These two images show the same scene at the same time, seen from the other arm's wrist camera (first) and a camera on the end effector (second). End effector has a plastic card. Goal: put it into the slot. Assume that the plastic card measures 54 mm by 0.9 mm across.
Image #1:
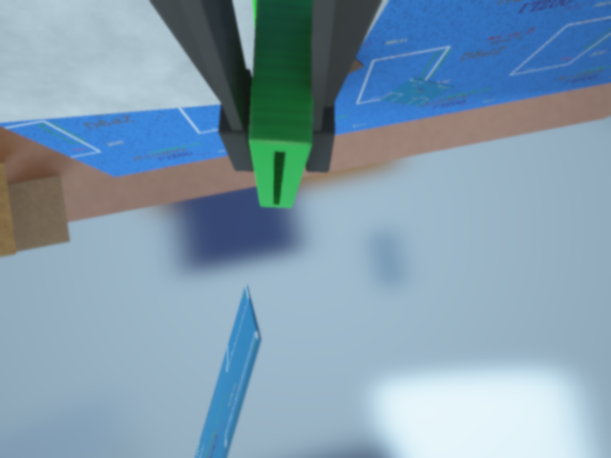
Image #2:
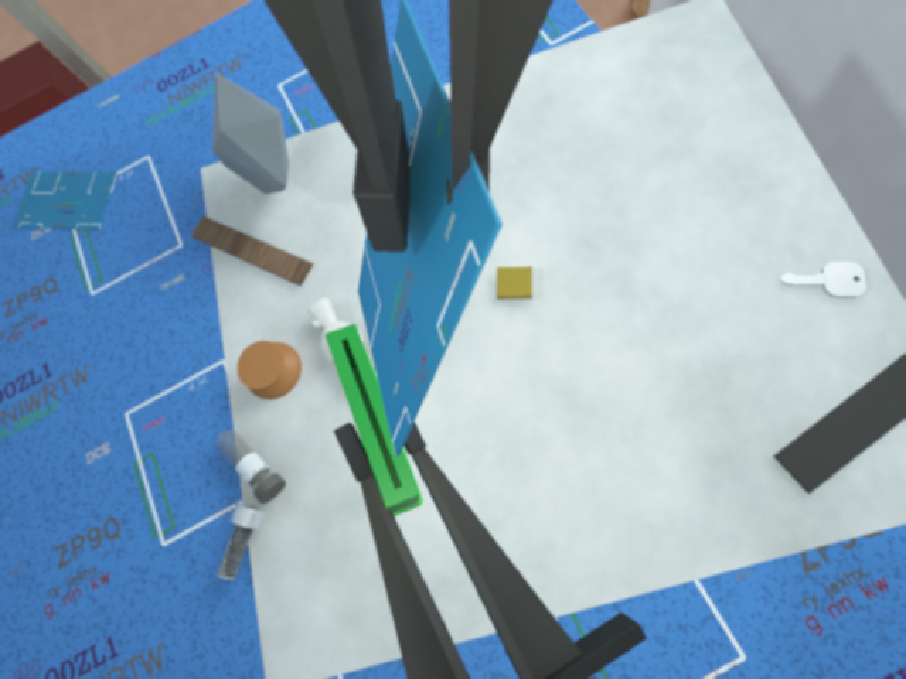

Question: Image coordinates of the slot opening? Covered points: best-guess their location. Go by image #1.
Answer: (277, 186)

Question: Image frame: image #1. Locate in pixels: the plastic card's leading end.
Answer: (251, 303)

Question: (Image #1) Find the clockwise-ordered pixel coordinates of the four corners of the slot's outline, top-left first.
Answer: (274, 151), (286, 152), (279, 205), (273, 204)

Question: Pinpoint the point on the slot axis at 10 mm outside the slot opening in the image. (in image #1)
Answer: (276, 221)

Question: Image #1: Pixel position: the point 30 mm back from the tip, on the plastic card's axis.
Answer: (220, 410)

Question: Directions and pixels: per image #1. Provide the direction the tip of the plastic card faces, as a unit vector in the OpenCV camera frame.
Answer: [0.28, -0.96, 0.02]

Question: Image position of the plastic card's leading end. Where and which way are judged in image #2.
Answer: (376, 367)

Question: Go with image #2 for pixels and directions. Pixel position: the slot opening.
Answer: (369, 409)

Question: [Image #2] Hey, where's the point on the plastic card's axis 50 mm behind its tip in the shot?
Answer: (405, 250)

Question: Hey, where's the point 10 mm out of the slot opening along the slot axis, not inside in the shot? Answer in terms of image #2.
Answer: (367, 402)

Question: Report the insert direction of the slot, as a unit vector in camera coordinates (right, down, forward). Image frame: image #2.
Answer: [-0.07, 0.36, 0.93]

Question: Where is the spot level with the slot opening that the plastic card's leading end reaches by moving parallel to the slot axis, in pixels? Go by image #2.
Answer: (383, 395)

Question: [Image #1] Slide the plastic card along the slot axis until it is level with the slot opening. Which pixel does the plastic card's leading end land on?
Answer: (256, 187)

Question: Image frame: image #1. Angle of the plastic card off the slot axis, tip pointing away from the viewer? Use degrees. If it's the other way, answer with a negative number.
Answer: -7.5

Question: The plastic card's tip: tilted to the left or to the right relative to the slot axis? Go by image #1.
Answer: Right

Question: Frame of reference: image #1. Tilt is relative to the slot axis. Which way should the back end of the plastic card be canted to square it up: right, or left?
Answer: It should be canted right.

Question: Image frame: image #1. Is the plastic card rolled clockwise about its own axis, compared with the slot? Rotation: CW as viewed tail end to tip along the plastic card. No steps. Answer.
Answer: Yes

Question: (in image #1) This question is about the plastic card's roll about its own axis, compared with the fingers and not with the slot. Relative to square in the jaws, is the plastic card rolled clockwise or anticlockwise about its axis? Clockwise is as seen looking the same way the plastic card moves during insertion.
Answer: Anticlockwise

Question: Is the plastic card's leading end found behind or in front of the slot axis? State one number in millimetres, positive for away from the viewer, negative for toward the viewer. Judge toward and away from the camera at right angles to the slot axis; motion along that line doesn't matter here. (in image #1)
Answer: 3
